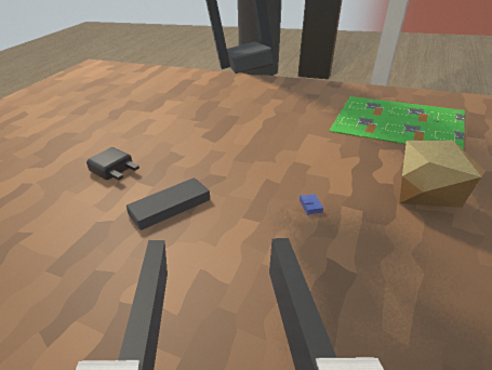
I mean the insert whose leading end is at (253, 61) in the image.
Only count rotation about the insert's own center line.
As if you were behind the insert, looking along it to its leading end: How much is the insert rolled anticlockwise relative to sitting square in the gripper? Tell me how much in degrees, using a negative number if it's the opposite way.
1.9
